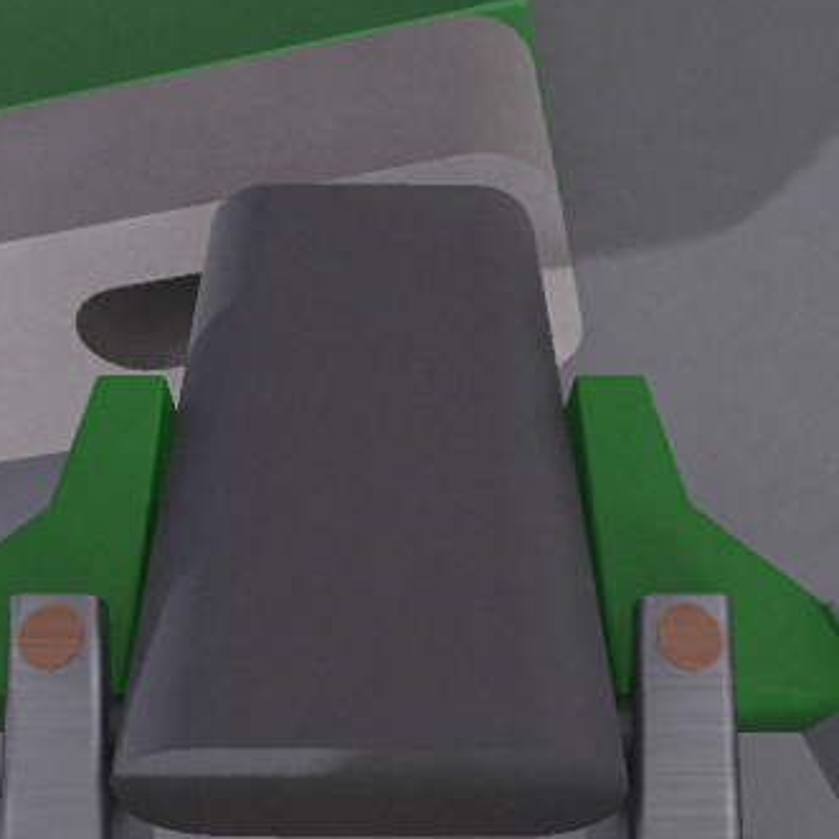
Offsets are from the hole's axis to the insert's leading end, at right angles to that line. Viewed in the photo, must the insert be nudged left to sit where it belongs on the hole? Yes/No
Yes
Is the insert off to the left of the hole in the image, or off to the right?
It's off to the right.
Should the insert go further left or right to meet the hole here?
left
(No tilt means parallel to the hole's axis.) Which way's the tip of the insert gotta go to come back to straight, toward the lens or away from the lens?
Toward
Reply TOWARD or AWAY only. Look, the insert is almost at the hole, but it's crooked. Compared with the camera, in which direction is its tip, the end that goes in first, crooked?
AWAY
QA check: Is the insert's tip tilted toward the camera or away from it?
The tip is tilted 2.3° away from the camera.
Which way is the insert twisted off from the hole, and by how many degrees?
Clockwise, 14.1°
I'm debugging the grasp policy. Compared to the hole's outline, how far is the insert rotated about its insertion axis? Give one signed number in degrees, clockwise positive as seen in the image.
14.1°
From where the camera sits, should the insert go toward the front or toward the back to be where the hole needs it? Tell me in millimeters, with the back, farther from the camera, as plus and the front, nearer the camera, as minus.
+15.2 mm
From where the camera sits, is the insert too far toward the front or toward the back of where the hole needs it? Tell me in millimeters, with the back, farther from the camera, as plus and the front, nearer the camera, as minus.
-15.2 mm
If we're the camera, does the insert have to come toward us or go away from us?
away from us
